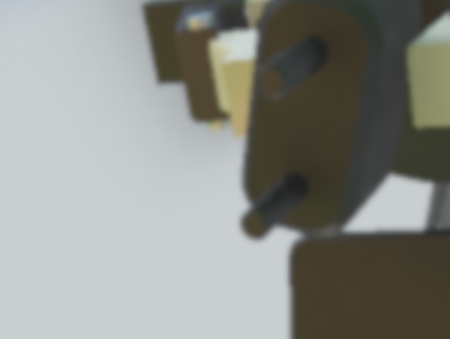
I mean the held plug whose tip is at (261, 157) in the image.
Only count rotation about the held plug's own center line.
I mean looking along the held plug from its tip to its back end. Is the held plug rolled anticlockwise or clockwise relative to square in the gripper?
Clockwise
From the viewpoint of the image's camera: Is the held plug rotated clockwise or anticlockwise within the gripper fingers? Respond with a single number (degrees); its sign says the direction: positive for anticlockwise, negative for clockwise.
-17
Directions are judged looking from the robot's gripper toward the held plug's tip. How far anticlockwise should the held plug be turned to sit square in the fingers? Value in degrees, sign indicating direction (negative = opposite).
-17
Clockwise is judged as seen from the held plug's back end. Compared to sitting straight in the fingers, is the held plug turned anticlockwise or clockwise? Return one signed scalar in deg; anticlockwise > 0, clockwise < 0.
17
